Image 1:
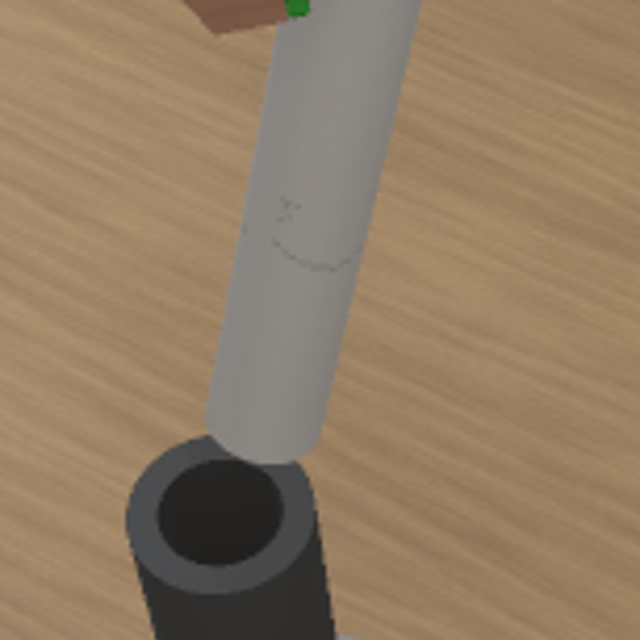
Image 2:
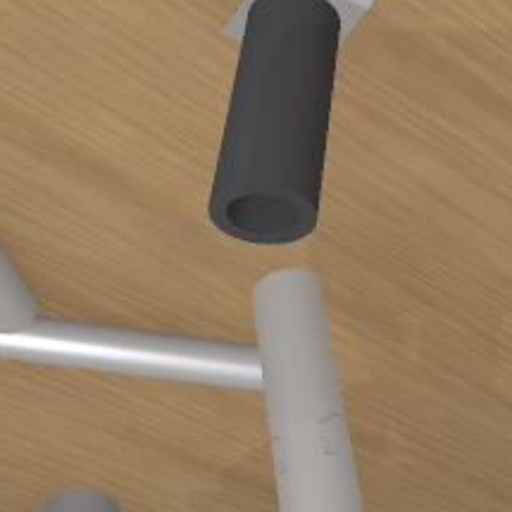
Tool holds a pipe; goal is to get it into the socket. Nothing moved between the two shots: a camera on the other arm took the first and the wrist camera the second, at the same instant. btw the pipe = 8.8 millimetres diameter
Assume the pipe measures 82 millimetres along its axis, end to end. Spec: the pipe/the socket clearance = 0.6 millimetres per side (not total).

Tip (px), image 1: (263, 421)
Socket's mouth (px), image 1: (220, 512)
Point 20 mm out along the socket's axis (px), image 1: (189, 363)
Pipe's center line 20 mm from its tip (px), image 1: (304, 224)
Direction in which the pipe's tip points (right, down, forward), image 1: [-0.22, 0.65, 0.73]
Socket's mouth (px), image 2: (262, 215)
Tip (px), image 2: (285, 290)
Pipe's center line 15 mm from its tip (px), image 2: (302, 394)
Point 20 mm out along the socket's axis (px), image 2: (240, 355)
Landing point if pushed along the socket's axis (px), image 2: (295, 216)
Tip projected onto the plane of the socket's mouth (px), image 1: (277, 501)
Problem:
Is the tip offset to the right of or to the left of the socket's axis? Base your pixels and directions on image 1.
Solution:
Right
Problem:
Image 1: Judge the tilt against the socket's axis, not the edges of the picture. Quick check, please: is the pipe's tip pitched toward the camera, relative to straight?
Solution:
Yes
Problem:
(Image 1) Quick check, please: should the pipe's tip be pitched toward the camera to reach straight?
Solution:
No
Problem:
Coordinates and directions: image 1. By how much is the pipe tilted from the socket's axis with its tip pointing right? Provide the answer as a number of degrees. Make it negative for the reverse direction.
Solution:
-15.3
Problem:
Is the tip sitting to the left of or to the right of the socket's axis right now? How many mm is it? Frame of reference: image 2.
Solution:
4.5 mm right
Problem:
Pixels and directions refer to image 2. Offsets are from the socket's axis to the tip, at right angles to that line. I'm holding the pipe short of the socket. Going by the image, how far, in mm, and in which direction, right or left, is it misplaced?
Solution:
4.5 mm, right
